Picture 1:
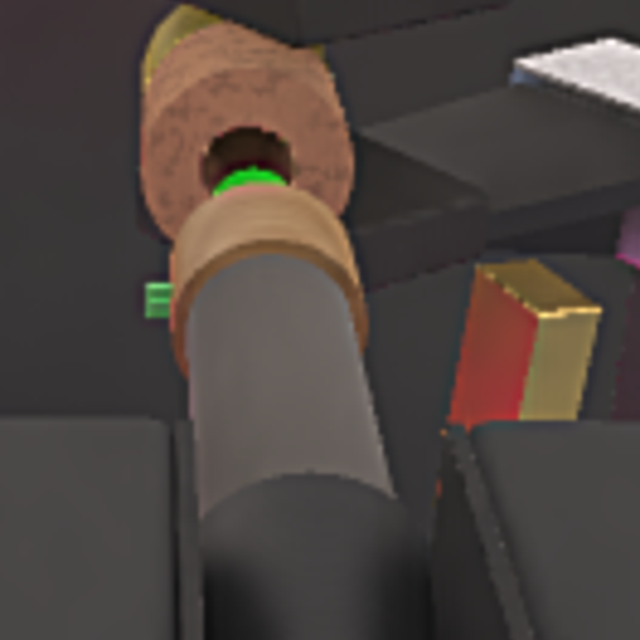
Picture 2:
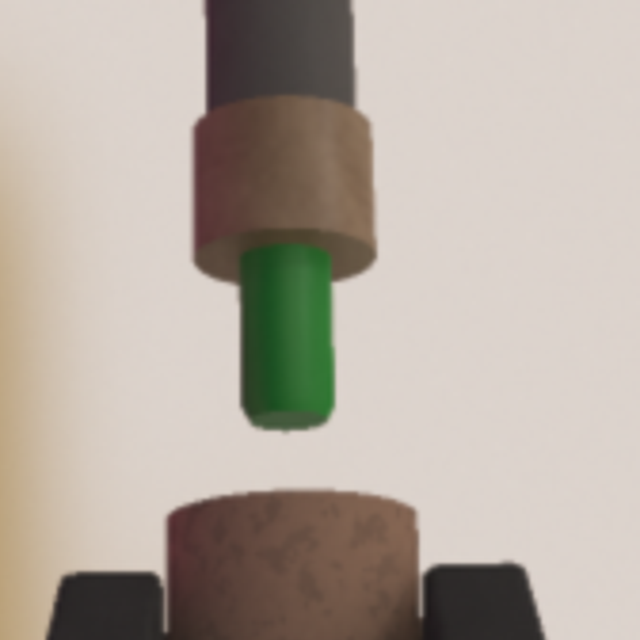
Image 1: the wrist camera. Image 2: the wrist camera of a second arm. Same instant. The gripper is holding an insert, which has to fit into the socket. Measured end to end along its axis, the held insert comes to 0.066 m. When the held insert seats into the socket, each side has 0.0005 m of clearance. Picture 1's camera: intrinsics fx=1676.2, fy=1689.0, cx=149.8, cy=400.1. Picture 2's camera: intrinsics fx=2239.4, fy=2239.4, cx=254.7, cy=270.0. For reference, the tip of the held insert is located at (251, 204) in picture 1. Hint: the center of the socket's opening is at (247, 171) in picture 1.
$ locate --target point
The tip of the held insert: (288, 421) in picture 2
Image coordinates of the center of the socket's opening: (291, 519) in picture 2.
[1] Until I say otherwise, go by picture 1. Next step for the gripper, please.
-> It's lined up and straight, so push it straight in.

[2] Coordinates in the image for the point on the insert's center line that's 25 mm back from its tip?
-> (272, 354)

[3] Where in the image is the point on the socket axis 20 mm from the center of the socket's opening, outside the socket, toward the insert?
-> (261, 276)

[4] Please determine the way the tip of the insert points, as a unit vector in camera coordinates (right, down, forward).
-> [0.00, -0.48, 0.87]

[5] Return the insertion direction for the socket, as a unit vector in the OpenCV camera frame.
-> [0.00, -0.48, 0.87]

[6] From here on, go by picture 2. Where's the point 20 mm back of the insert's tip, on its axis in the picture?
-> (282, 152)

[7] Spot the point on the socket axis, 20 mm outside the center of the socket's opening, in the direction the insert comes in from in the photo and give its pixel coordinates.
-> (284, 242)

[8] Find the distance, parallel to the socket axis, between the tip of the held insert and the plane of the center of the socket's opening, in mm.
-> 6.9 mm

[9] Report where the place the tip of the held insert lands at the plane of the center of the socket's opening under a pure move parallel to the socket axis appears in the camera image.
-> (291, 519)

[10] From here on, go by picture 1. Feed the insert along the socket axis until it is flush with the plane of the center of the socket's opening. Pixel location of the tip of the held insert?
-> (247, 171)
